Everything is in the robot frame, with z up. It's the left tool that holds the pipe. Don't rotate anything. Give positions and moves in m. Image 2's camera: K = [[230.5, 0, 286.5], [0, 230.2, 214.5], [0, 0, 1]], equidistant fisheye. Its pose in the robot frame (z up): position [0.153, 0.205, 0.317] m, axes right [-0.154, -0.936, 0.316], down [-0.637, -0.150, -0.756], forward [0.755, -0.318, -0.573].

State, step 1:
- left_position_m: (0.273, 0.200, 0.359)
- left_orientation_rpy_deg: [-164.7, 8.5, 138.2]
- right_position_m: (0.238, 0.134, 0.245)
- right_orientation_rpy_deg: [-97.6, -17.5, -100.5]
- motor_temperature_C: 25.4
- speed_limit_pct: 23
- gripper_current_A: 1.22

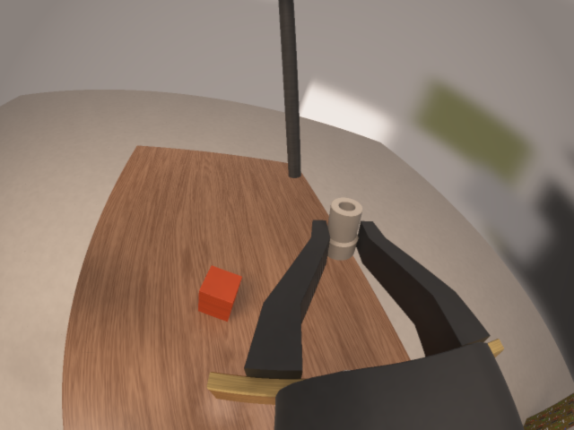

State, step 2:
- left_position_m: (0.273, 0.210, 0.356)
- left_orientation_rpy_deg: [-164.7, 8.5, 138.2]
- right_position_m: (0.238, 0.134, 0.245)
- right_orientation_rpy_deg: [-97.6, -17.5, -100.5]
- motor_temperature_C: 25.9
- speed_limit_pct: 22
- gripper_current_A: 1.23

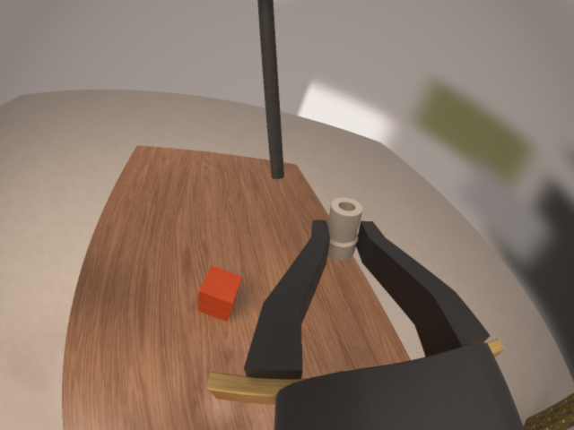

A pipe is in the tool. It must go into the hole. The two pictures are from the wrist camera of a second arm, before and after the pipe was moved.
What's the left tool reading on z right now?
0.356

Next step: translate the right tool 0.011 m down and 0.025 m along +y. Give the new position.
(0.238, 0.159, 0.234)
